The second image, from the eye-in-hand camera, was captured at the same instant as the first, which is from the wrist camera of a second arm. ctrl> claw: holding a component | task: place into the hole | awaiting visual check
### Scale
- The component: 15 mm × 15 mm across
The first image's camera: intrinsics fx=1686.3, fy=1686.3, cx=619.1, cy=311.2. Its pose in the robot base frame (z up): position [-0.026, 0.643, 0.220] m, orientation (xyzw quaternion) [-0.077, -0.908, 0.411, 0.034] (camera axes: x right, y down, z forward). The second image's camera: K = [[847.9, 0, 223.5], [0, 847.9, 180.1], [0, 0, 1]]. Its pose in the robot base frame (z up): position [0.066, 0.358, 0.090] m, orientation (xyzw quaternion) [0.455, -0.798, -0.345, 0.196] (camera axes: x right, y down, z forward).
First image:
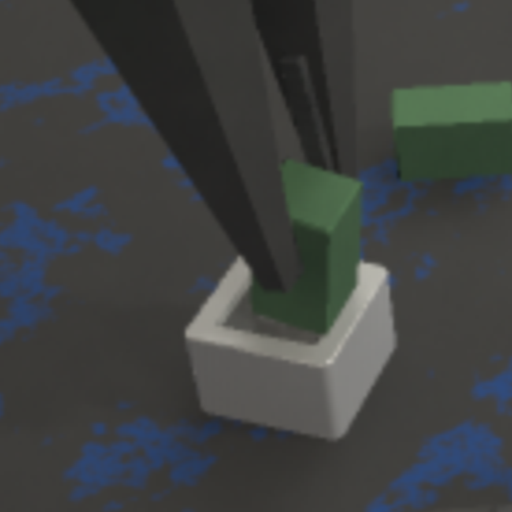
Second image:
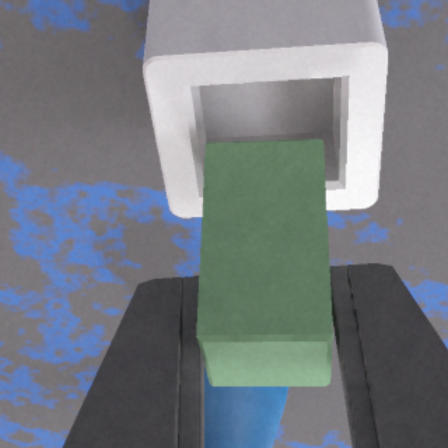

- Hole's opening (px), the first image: [287, 300]
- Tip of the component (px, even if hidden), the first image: [305, 300]
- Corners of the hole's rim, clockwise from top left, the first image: [263, 261], [353, 278], [312, 341], [220, 323]
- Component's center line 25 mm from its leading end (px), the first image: [307, 203]
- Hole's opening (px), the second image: [269, 140]
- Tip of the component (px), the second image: [266, 171]
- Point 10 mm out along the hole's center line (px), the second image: [271, 196]
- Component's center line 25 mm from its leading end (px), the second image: [267, 345]
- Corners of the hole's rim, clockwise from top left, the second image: [190, 91], [342, 81], [339, 185], [204, 192]
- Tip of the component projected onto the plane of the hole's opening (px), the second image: [266, 163]
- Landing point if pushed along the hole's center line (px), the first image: [306, 306]

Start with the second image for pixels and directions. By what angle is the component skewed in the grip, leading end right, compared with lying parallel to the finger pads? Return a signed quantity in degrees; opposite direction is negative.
4

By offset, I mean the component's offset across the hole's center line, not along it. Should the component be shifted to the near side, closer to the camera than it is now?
Yes

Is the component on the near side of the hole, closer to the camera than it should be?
No

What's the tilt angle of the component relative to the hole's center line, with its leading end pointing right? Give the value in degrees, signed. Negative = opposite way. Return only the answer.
2

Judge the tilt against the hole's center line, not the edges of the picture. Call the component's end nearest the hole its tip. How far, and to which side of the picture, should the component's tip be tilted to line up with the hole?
2° to the left

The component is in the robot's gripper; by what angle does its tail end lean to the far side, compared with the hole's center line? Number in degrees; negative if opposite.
9

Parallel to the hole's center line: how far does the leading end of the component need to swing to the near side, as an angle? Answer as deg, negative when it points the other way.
-9

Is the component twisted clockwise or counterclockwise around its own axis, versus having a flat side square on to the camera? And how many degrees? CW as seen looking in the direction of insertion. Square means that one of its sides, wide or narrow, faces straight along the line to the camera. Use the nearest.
Counterclockwise, 2°
